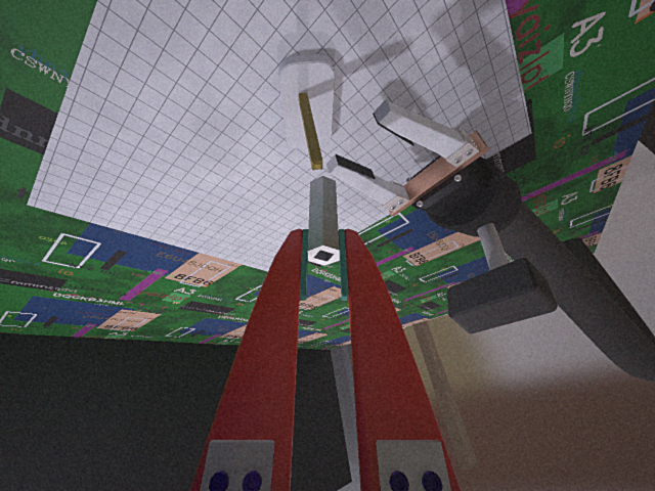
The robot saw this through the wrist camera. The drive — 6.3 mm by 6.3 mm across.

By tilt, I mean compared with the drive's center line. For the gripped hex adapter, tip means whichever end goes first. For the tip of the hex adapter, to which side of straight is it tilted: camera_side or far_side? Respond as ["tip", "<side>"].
["tip", "far_side"]
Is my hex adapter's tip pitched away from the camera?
Yes.
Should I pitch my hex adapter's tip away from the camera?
No.
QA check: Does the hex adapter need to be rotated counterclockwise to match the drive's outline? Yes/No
Yes
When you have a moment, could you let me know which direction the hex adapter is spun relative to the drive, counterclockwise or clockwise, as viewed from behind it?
Clockwise
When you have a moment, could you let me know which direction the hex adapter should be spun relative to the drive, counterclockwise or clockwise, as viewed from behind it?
Counterclockwise
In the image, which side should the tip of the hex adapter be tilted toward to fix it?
Left
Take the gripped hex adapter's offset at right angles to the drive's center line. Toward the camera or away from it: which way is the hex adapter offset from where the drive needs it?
Toward
